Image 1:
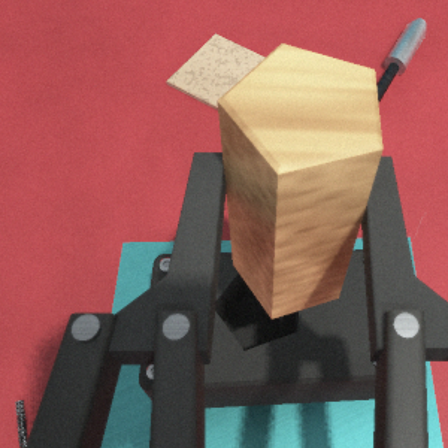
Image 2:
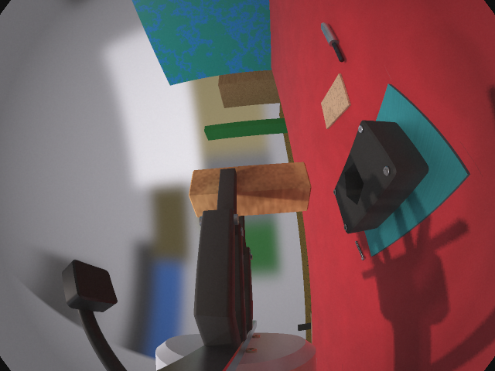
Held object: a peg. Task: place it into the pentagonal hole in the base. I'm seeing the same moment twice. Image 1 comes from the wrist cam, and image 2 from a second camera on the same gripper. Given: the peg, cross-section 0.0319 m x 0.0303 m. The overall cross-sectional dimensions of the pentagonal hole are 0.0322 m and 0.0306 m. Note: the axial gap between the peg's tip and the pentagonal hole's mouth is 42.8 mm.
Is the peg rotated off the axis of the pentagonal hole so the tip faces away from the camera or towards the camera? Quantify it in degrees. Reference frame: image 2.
away, 1°
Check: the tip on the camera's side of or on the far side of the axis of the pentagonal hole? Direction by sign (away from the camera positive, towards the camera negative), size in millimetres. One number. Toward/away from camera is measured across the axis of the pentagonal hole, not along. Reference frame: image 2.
-10.7
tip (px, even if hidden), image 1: (291, 266)
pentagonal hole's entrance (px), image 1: (260, 304)
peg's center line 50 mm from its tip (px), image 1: (300, 172)
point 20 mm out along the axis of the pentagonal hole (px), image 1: (259, 282)
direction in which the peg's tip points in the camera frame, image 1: [-0.11, 0.58, 0.81]
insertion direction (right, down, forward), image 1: [-0.09, 0.57, 0.81]
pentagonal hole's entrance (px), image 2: (352, 184)
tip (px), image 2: (305, 186)
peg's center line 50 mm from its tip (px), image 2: (231, 191)
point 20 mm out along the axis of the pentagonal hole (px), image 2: (330, 186)
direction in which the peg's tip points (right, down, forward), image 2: [1.00, -0.07, -0.05]
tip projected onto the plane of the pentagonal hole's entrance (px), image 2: (359, 181)
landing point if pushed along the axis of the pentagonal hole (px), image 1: (287, 316)
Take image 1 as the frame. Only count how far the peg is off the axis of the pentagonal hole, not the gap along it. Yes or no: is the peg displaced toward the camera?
Yes
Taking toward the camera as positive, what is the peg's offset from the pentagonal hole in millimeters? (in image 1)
4.6 mm
